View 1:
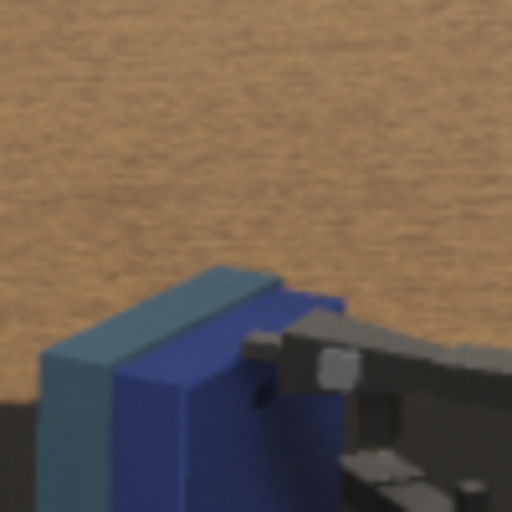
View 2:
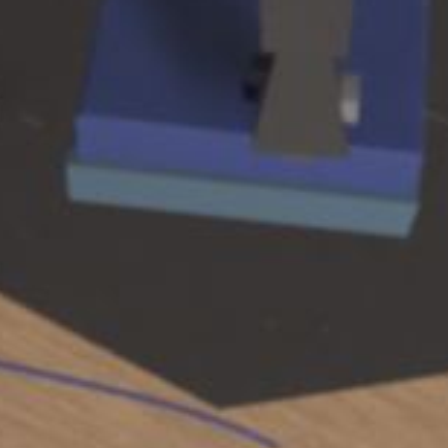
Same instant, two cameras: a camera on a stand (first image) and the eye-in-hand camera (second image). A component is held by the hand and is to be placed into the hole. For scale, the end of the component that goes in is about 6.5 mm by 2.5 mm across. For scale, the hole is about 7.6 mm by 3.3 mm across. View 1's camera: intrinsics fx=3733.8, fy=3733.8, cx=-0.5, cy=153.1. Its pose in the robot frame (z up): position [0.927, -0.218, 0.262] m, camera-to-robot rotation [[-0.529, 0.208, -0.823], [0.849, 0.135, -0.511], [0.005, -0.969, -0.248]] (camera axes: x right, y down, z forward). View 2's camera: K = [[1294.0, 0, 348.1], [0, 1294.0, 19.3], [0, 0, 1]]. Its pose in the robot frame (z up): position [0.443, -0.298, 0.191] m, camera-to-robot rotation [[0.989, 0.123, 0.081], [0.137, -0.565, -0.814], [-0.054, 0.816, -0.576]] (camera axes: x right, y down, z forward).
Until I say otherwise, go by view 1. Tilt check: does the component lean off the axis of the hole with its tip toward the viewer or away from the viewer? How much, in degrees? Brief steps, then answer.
Tip at x=248, y=342
30 mm back along its center line: x=437, y=369
If it were straight, that would be at x=430, y=376
The difference has a component of 6.5 px away from the viewer
At about 2.78 px/mm, that's 6.5 / 2.78 = 2.3 mm
Its rear end leans asin(2.3 / 30) = 4° that way, so its tip points toward the viewer
Final answer: toward, 4°
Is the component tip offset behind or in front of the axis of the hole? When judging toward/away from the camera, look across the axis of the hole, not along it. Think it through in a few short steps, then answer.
View 1: tip at x=248, y=342, hole at x=264, y=395
View 2: tip at x=301, y=153, hole at x=264, y=92
Let g be the gap along the axis, d the offset away from view 1's camera, and s the offset downward in view 1
s ≈ -7.4 mm
In view 1 it looks -3.8 mm out along the axis: 0.9 g + 0.44 d = -3.8
In view 2 it looks 6.8 mm across the axis (right is positive): -0.96 d + 0.29 s = 6.8
Solving: g = 0.3 mm, d = -9.3 mm
Final answer: in front
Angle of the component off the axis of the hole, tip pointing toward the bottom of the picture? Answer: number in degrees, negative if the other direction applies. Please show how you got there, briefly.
Tip at x=248, y=342
30 mm back along its center line: x=437, y=369
If it were straight, that would be at x=430, y=376
The difference has a component of 8.2 px toward the top of the picture
At about 6.87 px/mm, that's 8.2 / 6.87 = 1.2 mm
Its rear end leans asin(1.2 / 30) = 2° that way, so its tip points toward the bottom of the picture
Final answer: 2
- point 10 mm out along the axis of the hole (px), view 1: x=323, y=406
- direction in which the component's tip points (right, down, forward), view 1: [-0.89, -0.11, 0.44]
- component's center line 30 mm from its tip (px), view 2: x=305, y=43
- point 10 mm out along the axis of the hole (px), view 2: x=270, y=57
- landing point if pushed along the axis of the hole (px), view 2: x=300, y=154
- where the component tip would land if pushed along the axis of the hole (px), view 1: x=245, y=342
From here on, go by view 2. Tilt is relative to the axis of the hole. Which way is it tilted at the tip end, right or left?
right
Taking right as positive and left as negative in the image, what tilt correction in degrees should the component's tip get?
-5°
